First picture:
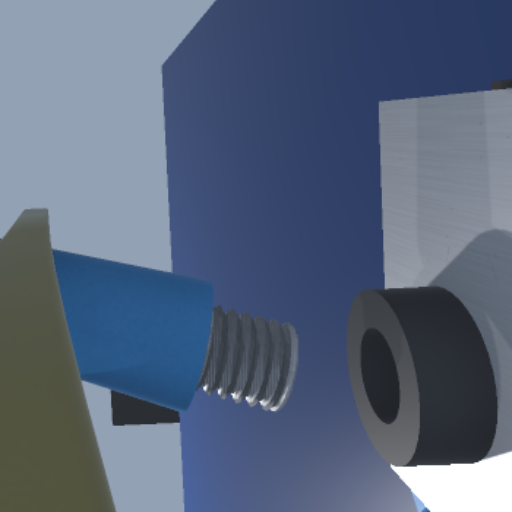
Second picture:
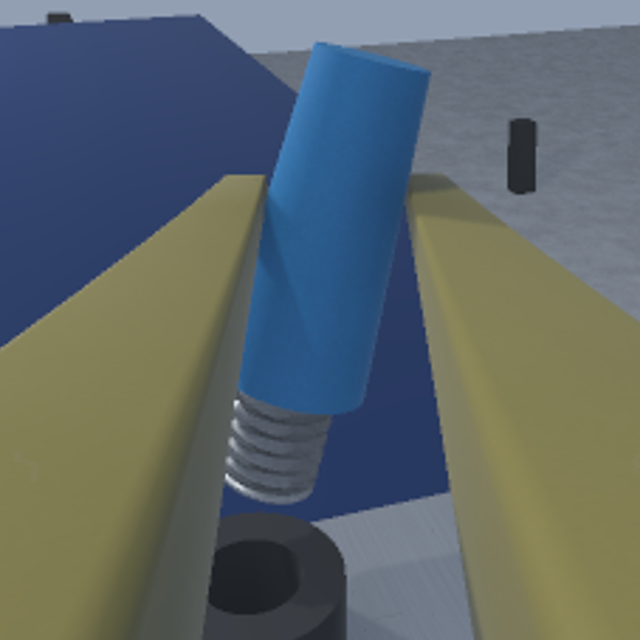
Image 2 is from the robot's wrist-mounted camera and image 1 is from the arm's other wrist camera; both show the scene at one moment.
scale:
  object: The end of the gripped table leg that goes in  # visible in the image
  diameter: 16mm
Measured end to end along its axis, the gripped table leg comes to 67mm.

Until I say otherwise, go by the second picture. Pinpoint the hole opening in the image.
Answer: (250, 575)
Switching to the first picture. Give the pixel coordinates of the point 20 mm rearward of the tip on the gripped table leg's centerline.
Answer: (174, 339)
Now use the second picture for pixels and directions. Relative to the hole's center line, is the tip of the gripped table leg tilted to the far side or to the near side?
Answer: near side
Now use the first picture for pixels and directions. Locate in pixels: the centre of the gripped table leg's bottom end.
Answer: (284, 367)
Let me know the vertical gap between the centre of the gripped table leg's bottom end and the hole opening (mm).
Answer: 17.0 mm
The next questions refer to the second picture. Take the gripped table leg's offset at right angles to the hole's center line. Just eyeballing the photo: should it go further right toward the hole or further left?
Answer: It should go further left.
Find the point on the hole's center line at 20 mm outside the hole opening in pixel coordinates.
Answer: (248, 459)
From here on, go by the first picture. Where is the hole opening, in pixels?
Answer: (378, 374)
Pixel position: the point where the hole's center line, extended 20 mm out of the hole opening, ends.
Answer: (266, 379)
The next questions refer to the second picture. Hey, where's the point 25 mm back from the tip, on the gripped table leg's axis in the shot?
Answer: (304, 322)
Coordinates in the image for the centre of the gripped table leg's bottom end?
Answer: (264, 477)
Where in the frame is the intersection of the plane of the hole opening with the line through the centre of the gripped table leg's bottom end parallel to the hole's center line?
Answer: (266, 575)
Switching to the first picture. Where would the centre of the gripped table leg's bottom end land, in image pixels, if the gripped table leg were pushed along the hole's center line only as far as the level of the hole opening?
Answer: (380, 363)
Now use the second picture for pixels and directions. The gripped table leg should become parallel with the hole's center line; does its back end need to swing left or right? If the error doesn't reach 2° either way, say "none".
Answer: left
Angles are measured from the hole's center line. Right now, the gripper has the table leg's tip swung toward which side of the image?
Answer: Left
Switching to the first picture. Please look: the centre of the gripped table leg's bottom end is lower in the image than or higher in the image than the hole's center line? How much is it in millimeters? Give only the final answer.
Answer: higher, 1.9 mm
